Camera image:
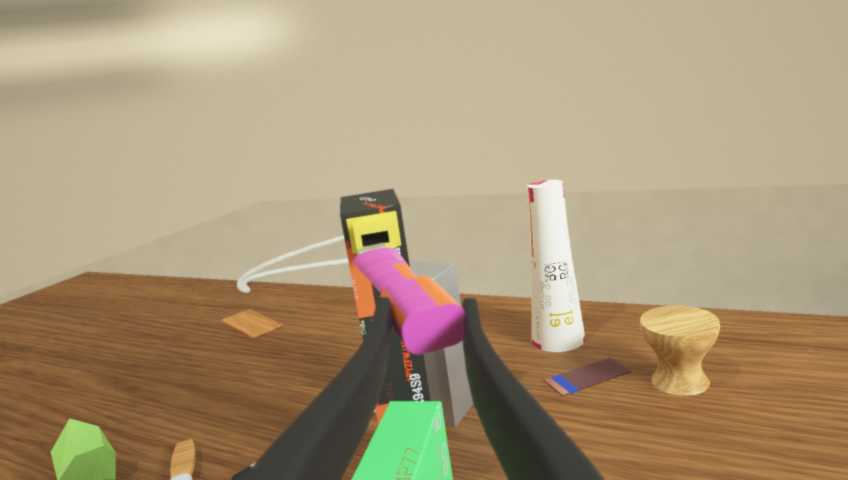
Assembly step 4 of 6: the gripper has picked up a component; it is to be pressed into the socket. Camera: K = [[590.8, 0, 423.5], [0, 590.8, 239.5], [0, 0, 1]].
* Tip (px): (370, 251)
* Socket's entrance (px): (375, 238)
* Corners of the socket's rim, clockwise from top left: (360, 234), (388, 230), (389, 242), (362, 247)
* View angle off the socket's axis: 15°
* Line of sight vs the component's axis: 18°
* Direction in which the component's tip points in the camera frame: [-0.28, -0.22, 0.93]
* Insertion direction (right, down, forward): [-0.13, -0.26, 0.96]
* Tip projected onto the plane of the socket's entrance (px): (369, 242)
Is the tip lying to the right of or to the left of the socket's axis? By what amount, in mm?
2.3 mm left
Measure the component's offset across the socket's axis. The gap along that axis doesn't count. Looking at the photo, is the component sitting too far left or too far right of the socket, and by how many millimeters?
Too far left, 2.3 mm
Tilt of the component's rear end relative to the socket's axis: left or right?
Right
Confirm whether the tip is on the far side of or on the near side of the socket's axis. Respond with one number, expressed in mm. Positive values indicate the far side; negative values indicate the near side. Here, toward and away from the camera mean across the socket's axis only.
1.1
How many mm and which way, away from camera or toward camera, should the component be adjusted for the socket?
1.1 mm toward the camera.
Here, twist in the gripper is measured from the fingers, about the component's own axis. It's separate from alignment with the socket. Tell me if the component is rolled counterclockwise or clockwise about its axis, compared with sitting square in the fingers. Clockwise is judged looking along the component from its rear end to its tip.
Counterclockwise
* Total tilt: 9°
